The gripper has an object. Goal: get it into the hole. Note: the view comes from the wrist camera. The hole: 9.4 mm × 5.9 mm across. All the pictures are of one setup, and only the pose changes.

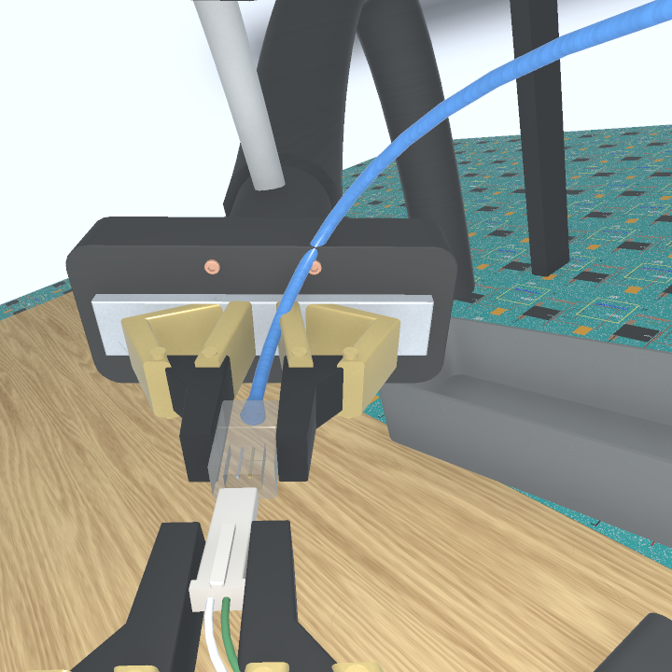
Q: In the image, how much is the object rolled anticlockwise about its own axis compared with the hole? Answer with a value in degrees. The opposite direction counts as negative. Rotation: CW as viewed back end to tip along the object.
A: +1
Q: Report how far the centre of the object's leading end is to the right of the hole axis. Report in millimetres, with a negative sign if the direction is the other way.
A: 0
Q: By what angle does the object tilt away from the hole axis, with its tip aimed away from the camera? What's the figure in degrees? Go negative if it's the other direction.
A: +11
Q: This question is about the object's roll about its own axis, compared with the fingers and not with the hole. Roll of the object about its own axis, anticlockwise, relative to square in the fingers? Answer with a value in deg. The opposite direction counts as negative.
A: 0
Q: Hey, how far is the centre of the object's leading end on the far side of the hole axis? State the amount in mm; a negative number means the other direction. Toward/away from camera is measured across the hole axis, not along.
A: -2
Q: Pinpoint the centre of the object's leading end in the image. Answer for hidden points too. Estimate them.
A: (239, 496)
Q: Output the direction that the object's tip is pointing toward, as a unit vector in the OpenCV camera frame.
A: [-0.03, -0.41, 0.91]
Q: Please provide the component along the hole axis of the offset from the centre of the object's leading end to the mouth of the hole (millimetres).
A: 6 mm

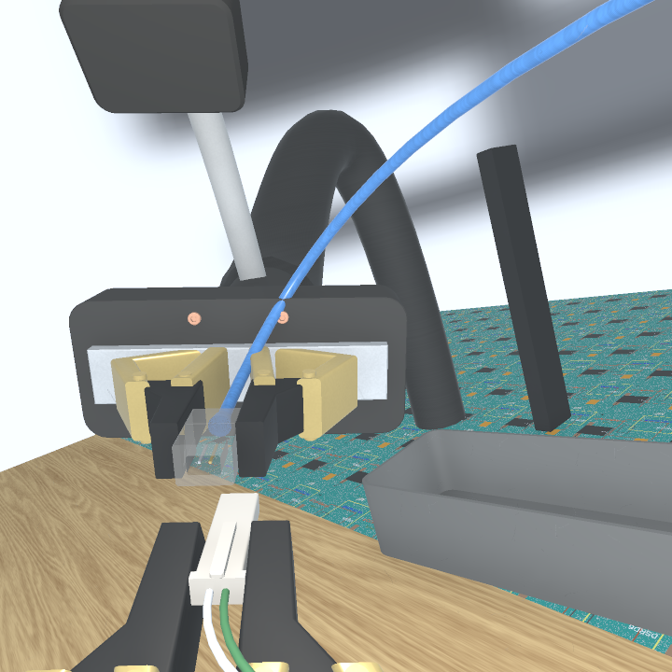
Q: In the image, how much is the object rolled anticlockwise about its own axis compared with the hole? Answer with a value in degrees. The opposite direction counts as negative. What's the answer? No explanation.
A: 0
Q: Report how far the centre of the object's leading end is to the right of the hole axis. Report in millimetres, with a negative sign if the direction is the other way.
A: +12
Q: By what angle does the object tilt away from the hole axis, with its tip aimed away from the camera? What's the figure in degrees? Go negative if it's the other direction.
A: 0
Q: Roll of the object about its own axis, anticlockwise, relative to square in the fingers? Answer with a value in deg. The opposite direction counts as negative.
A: 0
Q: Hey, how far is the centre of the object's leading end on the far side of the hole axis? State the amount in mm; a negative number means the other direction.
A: -5
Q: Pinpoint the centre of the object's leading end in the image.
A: (240, 502)
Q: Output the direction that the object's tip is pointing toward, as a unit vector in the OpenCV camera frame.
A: [-0.02, -0.28, 0.96]
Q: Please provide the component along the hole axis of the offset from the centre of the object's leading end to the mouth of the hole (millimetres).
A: 19 mm

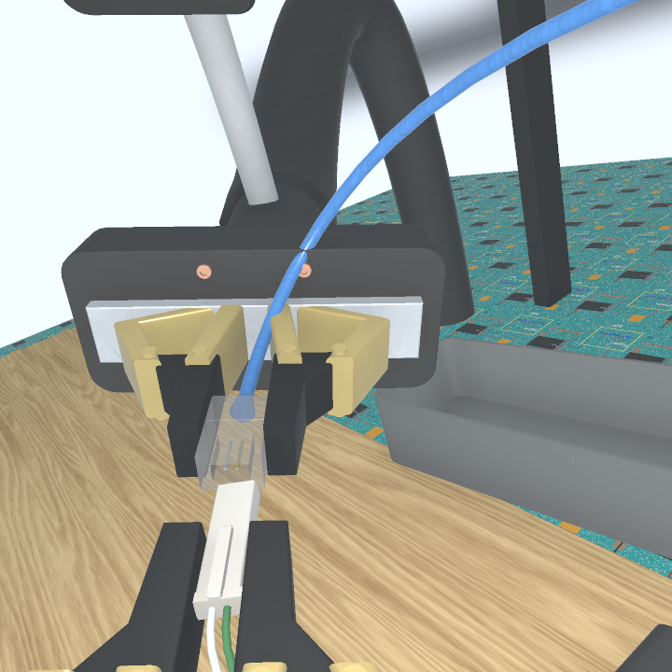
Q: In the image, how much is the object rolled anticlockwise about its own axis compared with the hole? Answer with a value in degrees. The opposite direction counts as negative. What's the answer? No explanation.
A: +10
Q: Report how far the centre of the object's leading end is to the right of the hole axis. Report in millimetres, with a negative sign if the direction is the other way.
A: +3
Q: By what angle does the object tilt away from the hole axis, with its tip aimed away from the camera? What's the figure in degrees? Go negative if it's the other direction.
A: -3
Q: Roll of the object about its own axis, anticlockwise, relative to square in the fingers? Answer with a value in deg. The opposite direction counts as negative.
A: +10
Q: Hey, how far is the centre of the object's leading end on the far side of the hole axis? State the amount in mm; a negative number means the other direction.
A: -2
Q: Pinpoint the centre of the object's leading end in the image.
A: (239, 489)
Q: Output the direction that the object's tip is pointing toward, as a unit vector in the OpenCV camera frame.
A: [-0.02, -0.55, 0.84]
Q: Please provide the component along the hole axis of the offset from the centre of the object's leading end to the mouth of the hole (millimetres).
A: 7 mm

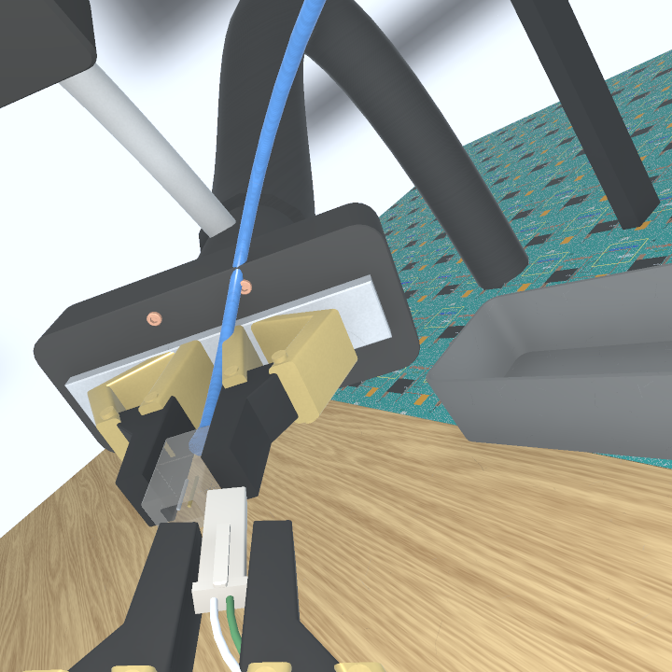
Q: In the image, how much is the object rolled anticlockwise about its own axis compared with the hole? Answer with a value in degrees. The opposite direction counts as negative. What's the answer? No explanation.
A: -20
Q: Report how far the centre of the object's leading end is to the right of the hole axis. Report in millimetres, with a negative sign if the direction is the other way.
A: +10
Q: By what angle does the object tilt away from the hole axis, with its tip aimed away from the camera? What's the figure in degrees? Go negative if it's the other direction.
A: +8
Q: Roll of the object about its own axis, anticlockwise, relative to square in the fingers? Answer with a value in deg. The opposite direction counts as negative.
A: 0
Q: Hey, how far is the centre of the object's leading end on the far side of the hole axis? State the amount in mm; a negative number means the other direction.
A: -9
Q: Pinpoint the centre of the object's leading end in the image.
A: (227, 496)
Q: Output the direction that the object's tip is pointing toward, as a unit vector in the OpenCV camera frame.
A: [-0.14, -0.40, 0.90]
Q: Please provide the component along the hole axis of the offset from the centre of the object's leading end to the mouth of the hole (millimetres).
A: 1 mm

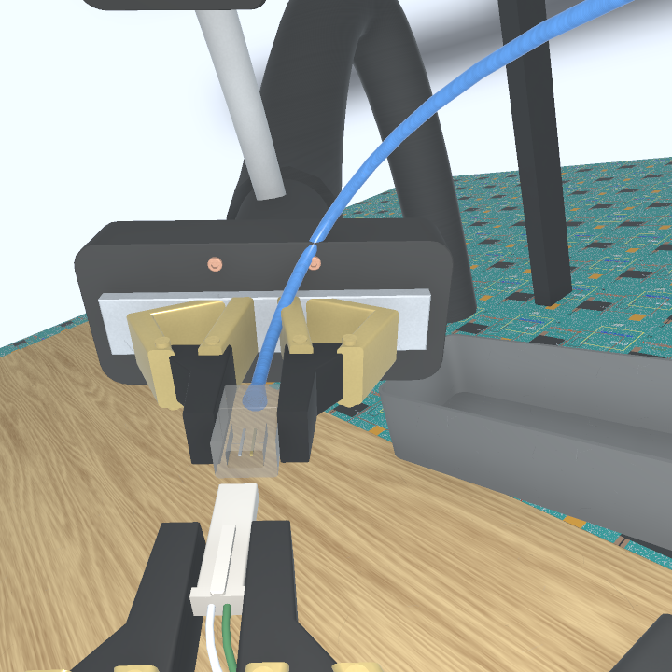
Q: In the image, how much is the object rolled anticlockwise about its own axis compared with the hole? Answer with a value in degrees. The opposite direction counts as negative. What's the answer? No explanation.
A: 0
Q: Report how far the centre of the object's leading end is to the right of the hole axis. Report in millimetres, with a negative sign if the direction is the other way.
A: 0
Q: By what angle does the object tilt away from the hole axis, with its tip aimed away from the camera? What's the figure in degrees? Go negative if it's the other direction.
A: 0
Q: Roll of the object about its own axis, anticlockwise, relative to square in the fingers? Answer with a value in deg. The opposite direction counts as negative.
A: 0
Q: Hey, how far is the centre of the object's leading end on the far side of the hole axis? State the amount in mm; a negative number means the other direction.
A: 0
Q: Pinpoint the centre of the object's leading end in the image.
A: (239, 491)
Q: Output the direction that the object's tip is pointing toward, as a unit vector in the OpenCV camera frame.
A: [-0.02, -0.51, 0.86]
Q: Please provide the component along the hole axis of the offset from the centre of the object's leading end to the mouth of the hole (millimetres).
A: 11 mm

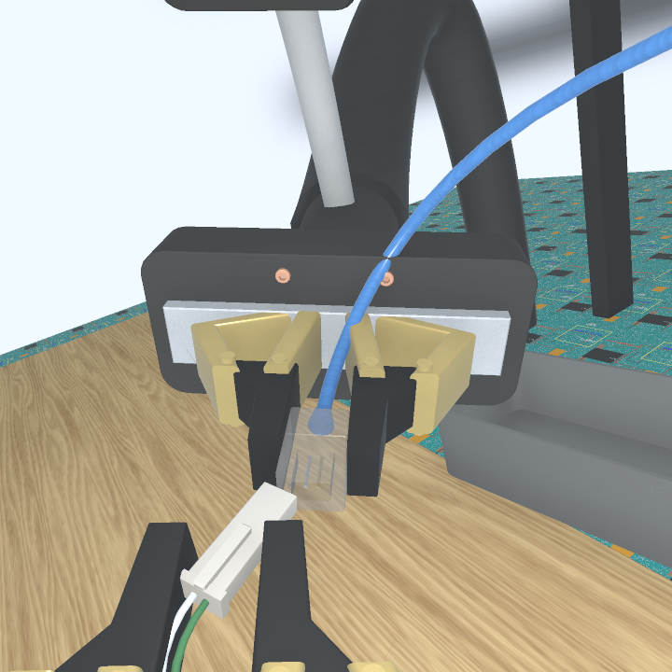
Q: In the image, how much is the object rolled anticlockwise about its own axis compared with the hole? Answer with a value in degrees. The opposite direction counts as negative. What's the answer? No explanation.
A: -2
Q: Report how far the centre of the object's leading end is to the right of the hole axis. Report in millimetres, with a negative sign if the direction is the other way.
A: -7
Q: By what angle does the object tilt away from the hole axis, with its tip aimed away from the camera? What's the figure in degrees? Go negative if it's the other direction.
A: -4
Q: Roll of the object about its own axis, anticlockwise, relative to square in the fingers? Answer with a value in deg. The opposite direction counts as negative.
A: -2
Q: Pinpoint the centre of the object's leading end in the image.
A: (280, 496)
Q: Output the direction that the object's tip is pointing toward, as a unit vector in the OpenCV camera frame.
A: [0.46, -0.46, 0.76]
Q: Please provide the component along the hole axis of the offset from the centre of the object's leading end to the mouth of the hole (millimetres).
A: 2 mm

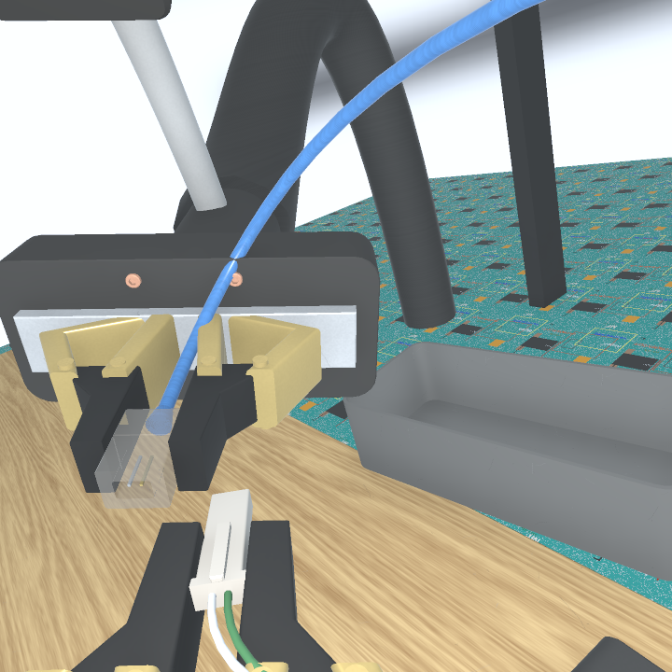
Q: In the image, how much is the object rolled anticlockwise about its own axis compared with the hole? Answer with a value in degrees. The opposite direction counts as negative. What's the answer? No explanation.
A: +6
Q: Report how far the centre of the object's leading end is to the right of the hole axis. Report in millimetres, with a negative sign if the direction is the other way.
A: +23
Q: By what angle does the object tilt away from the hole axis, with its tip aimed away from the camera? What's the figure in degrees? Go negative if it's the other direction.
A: +12
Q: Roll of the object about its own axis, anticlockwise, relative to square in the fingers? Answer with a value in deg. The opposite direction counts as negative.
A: +6
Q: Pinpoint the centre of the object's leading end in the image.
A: (232, 500)
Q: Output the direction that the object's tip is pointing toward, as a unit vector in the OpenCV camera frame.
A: [-0.10, -0.33, 0.94]
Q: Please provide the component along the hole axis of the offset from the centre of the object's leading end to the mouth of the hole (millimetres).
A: 4 mm

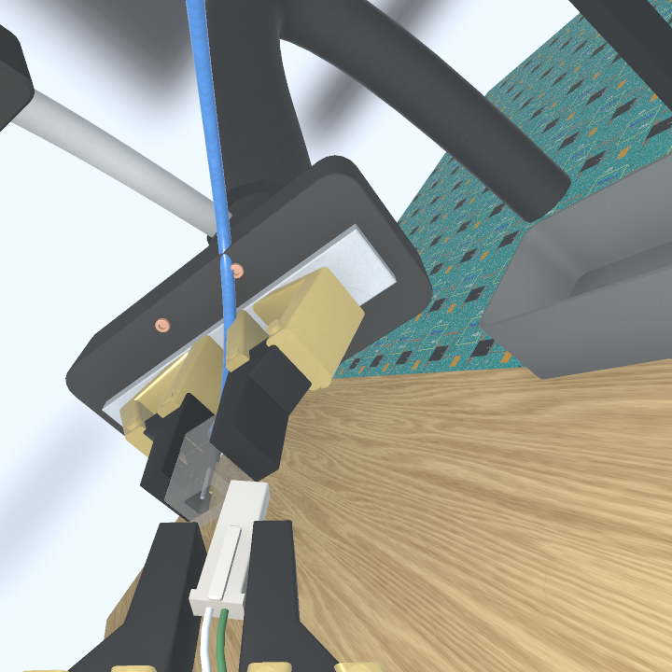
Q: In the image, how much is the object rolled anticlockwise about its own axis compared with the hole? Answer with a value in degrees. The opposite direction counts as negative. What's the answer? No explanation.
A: -36
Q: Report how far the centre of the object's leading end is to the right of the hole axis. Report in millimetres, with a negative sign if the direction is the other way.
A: +10
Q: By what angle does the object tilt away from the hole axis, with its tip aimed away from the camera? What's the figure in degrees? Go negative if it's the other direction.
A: -6
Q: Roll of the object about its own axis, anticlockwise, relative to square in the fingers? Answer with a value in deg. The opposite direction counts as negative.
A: 0
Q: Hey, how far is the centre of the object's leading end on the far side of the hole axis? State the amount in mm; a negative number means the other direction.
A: -8
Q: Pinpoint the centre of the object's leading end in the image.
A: (250, 487)
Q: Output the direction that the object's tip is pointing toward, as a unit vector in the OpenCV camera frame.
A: [0.10, -0.58, 0.81]
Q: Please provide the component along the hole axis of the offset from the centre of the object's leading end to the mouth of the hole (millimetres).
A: 2 mm
